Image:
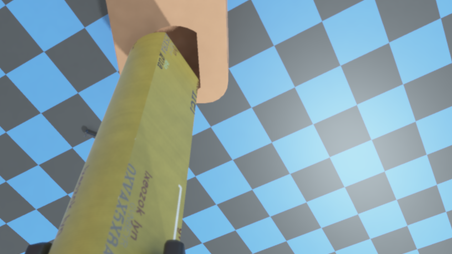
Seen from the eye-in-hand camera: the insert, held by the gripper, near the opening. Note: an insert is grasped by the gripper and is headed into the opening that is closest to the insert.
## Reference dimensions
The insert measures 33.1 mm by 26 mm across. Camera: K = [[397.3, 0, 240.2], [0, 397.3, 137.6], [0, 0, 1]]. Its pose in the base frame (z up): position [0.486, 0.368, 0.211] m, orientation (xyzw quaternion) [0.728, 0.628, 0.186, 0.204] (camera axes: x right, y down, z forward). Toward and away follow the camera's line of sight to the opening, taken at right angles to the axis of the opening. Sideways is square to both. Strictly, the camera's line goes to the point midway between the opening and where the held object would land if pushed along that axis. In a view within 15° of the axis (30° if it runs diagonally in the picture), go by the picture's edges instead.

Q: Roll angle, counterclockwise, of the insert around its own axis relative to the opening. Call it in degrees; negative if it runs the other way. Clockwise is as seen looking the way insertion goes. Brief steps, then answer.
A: Across its tip, its midline runs from (145, 37) to (184, 89)
Matched to the opening, that would run from (161, 33) to (169, 92)
So it's rolled about 27° counterclockwise
So: 27

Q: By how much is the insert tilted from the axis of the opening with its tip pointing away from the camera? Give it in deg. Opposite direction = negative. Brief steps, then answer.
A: If it were straight, the insert would be seen about 24° from end-on
It's seen about 31° from end-on
Its back end leans 31 - 24 = 7° away from the camera, so its tip points towards the camera
So: -7

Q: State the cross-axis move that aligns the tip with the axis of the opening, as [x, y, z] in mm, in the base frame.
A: [3.1, 3.5, 0.0]

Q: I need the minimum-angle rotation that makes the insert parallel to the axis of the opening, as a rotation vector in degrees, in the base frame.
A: [-1, -9, 0]

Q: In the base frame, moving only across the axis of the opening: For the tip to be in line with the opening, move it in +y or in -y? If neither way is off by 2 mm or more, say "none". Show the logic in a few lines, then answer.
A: Move right ≈ 4.6 mm, along [0.52, 0.85, 0.00]
Move away from the camera ≈ 0.8 mm, along [0.85, -0.52, 0.00]
y: 4.6 × 0.85 + 0.8 × -0.52 = 3.5 mm
So: +y

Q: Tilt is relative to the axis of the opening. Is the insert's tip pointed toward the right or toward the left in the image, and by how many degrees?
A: Toward the left, 3°

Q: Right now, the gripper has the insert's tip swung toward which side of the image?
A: Left

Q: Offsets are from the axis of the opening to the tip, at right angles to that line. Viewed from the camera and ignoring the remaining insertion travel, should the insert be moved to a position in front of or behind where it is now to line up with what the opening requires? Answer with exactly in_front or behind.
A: behind

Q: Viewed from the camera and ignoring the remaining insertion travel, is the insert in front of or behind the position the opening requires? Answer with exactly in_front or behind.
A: in_front
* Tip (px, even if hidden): (165, 64)
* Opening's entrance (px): (177, 61)
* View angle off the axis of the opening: 23°
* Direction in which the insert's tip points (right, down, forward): [-0.02, -0.65, 0.76]
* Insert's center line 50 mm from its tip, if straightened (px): (145, 118)
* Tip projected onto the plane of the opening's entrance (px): (168, 56)
